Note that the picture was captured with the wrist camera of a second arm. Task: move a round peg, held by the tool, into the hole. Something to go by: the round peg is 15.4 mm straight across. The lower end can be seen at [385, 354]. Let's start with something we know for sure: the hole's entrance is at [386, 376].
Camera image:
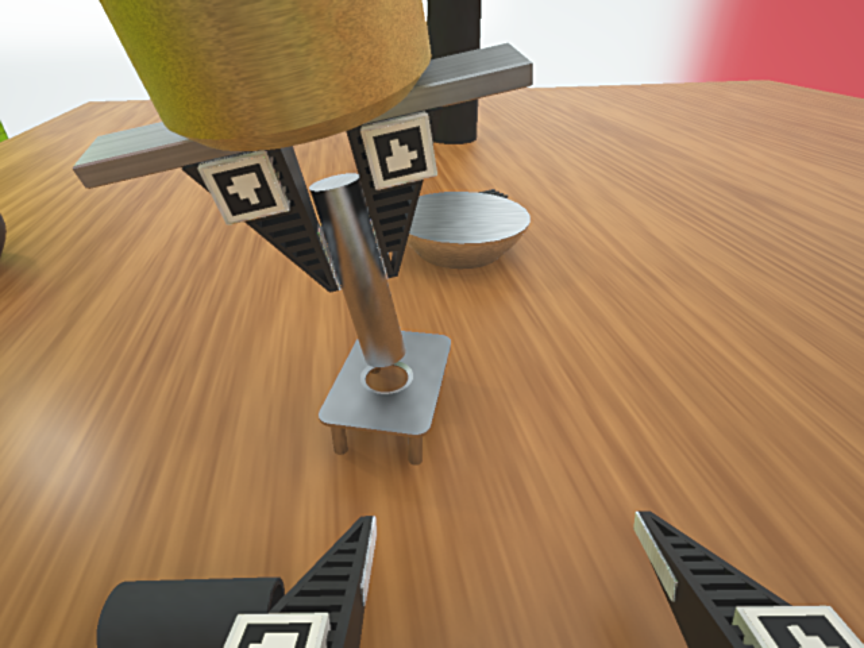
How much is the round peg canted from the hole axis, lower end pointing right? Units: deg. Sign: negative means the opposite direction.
11
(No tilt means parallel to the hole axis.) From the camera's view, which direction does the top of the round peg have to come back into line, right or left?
Right
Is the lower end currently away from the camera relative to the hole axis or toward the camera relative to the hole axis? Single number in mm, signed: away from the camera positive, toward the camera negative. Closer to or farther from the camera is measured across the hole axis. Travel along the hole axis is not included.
1.9
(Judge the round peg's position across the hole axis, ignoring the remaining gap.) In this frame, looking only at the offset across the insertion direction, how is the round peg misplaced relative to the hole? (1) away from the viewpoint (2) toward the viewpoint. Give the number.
1
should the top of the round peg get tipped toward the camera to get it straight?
yes
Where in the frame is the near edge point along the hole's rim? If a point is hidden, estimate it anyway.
[387, 390]
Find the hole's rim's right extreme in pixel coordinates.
[408, 374]
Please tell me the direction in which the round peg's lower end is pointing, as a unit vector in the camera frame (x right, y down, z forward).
[0.19, 0.84, 0.51]
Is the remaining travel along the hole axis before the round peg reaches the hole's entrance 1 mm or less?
no
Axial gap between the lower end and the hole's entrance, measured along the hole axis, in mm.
8.7 mm
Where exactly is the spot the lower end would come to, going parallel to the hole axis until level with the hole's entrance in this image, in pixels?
[386, 373]
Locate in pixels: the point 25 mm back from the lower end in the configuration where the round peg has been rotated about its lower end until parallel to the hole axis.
[381, 295]
